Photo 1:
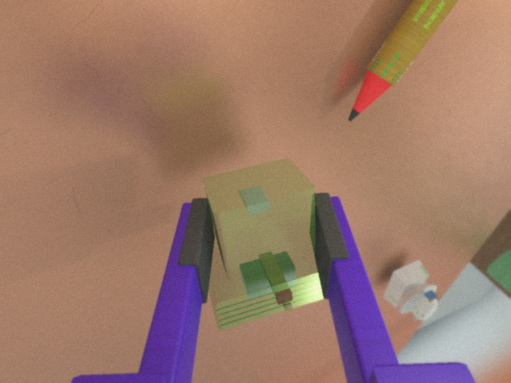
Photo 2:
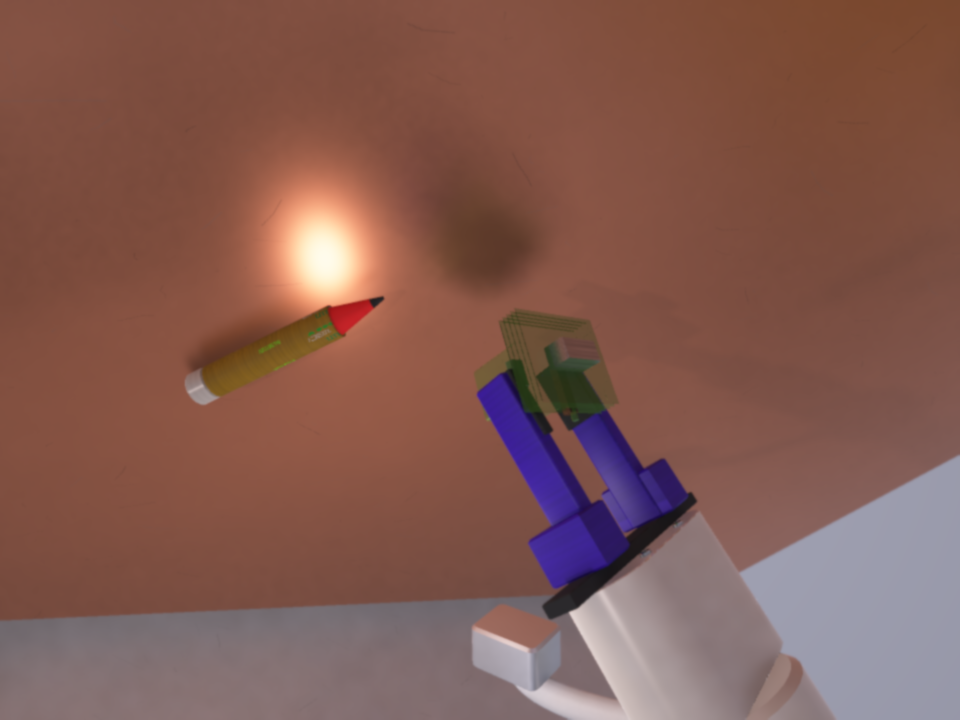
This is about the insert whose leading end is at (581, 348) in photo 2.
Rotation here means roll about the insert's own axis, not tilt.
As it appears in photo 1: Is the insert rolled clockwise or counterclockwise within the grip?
counterclockwise

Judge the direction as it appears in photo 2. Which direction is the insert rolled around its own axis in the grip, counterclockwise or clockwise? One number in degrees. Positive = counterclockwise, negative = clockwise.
-15.3

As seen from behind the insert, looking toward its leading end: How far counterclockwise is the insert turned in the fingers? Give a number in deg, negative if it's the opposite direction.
15.3

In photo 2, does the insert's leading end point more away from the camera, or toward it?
toward

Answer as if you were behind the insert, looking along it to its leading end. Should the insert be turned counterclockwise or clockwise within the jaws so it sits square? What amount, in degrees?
15.3° clockwise
